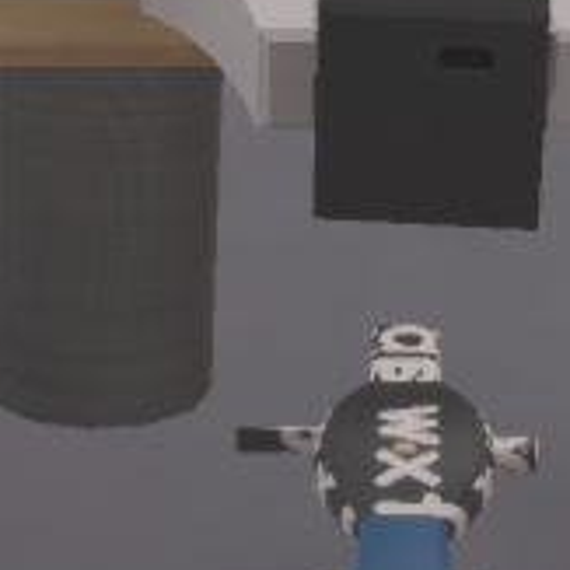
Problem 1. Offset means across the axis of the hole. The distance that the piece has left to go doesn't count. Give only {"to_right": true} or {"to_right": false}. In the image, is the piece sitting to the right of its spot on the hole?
{"to_right": false}

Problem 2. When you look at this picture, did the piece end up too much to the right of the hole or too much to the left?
left

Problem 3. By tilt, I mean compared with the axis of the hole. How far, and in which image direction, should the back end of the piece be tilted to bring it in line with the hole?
3° to the left

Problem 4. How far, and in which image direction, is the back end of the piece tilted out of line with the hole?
3° to the right

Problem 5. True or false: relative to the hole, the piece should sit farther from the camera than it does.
False

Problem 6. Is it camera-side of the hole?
No.
